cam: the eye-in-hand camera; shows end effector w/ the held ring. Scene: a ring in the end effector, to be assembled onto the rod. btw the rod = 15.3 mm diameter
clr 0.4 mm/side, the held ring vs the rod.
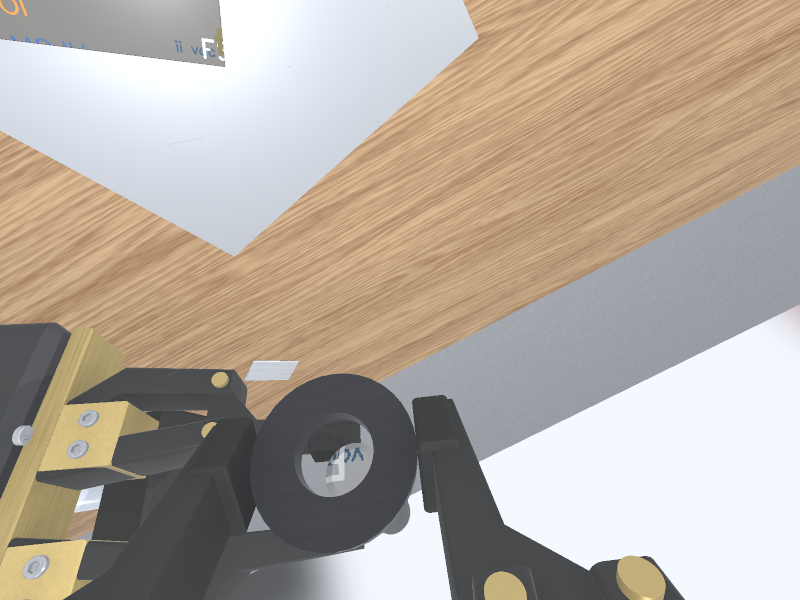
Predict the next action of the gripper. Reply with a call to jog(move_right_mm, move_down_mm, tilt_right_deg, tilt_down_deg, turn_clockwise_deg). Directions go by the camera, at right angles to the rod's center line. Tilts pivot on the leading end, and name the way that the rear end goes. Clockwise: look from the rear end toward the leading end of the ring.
jog(0.2, 0.0, 0, 0, 0)
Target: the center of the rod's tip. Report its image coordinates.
[353, 472]
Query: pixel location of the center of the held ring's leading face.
[338, 457]
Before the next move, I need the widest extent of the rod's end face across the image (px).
48
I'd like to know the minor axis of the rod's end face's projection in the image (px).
43
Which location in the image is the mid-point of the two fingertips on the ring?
[338, 437]
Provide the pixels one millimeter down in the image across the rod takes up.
4.3
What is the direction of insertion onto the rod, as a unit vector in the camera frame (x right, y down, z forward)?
[0.04, 0.55, 0.83]
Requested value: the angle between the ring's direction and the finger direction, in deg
53
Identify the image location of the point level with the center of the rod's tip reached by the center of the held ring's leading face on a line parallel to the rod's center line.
[352, 472]
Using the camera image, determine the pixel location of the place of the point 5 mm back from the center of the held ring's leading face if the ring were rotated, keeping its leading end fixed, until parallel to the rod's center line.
[334, 452]
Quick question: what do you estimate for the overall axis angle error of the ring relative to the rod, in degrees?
0
